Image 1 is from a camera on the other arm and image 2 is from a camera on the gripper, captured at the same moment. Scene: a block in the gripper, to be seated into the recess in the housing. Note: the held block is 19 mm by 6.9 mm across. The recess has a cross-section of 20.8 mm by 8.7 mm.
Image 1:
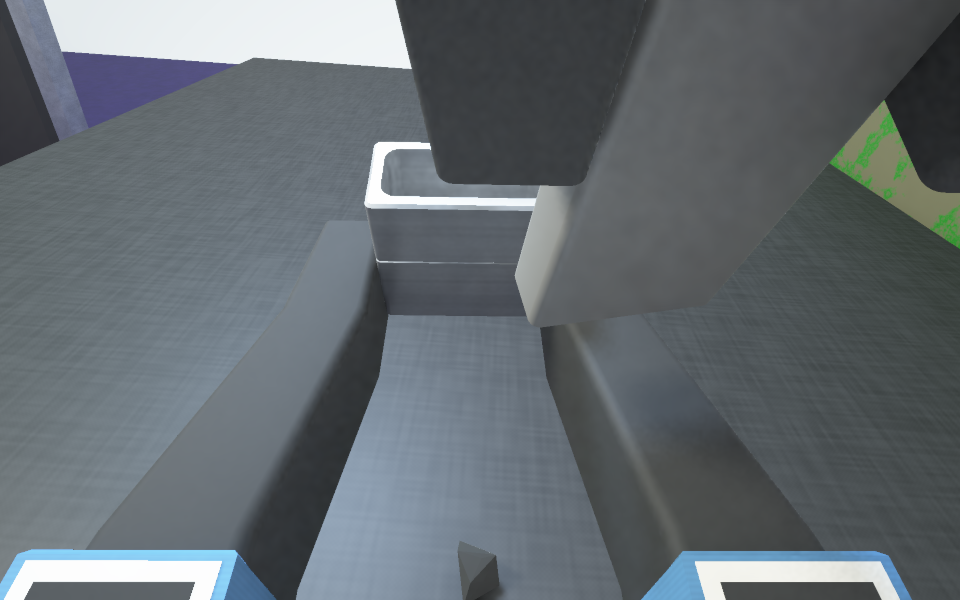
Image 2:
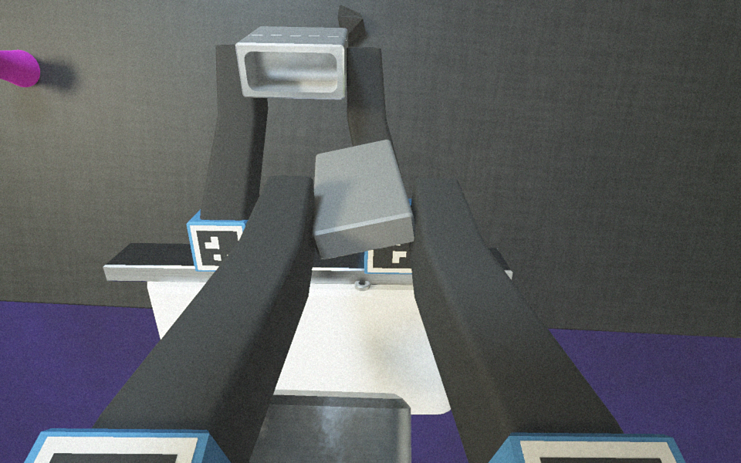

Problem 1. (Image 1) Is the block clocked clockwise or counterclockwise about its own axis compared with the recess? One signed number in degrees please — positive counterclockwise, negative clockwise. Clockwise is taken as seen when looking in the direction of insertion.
11.9

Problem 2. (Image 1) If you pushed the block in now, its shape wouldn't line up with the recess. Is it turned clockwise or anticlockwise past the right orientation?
It's turned anticlockwise past it.

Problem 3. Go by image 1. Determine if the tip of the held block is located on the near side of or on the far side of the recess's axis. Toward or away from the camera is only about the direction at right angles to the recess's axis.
Near side

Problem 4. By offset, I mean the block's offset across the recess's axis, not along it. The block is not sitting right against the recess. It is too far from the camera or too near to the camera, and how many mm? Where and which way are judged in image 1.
Too near to the camera, by 17 mm.

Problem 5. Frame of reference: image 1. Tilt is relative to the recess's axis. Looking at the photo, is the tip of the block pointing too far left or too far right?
It's pointing too far left.

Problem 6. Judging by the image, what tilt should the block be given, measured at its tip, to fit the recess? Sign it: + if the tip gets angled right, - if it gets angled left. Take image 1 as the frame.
4.6°

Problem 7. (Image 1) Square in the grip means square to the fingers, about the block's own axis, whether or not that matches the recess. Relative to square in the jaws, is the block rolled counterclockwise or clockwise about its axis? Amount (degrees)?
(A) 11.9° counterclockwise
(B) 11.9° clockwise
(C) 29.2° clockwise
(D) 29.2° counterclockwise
A

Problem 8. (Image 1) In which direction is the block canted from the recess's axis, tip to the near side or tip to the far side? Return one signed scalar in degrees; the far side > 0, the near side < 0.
0.3
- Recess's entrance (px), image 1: (465, 172)
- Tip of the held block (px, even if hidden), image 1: (610, 289)
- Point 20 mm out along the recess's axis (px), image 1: (468, 9)
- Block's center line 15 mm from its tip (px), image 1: (673, 178)
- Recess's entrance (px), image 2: (291, 72)
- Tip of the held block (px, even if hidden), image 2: (355, 158)
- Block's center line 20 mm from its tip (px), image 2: (360, 200)
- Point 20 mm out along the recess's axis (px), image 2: (275, 99)
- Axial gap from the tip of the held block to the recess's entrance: 3 mm
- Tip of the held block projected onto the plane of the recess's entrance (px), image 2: (355, 153)
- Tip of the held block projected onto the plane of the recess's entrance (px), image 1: (604, 304)
